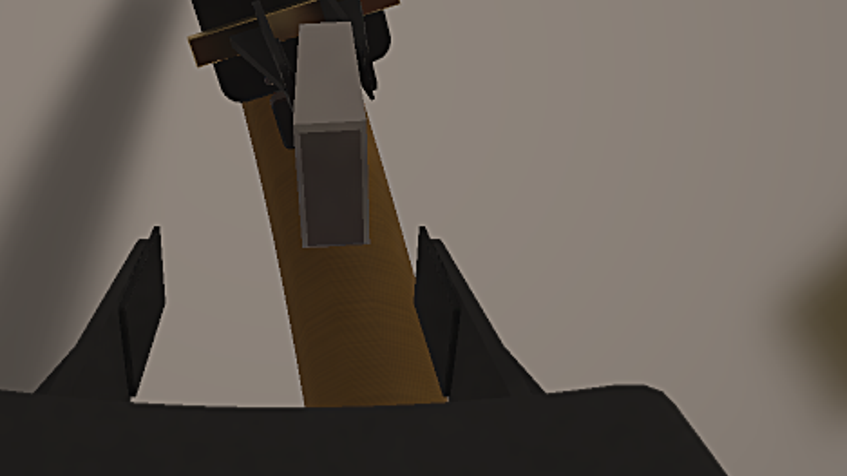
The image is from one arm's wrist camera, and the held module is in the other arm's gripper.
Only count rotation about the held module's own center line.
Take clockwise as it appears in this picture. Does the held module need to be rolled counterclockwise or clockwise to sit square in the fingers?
counterclockwise
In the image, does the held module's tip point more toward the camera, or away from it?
toward
